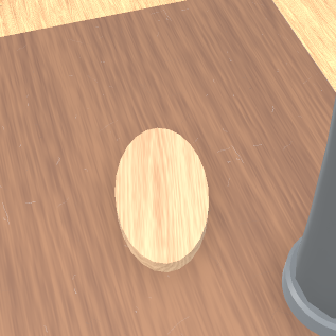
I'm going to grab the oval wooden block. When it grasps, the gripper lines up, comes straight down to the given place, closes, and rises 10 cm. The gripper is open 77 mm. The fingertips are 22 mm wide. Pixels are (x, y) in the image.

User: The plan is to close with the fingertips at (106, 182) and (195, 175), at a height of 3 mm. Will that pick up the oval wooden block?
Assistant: No
